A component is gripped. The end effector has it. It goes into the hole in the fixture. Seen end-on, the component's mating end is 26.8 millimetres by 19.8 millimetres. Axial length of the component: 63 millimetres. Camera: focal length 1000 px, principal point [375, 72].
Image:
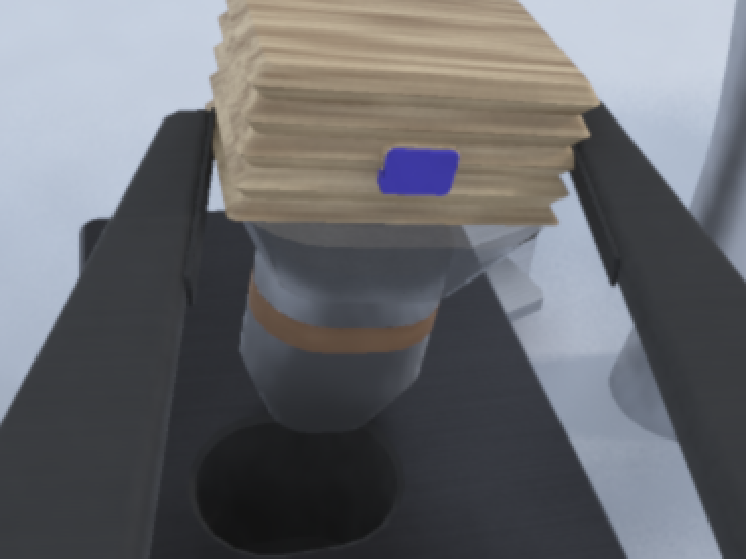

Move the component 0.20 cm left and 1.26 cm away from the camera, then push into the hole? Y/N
No. That move goes the wrong way. Swing the component's tail end 6° left and 3° towards the camera, pivoting on its bottom. Move the component 0.20 cm left and 1.26 cm towards the camera. Then push it straight in.
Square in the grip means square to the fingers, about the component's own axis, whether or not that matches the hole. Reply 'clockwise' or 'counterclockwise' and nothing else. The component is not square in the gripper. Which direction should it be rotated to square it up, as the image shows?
clockwise
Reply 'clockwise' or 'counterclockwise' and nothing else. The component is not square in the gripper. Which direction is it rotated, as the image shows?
counterclockwise
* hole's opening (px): [298, 476]
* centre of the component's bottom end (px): [319, 400]
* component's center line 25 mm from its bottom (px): [351, 268]
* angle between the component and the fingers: 94°
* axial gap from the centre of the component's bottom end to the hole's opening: 0.15 cm
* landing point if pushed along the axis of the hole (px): [318, 407]
